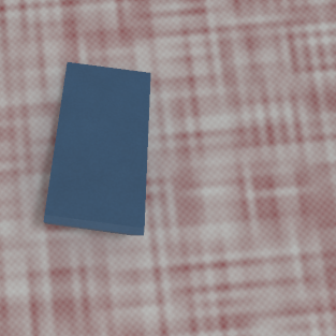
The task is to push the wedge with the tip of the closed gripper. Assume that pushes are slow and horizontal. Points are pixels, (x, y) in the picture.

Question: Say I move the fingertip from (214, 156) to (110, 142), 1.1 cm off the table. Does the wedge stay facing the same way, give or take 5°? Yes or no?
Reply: No
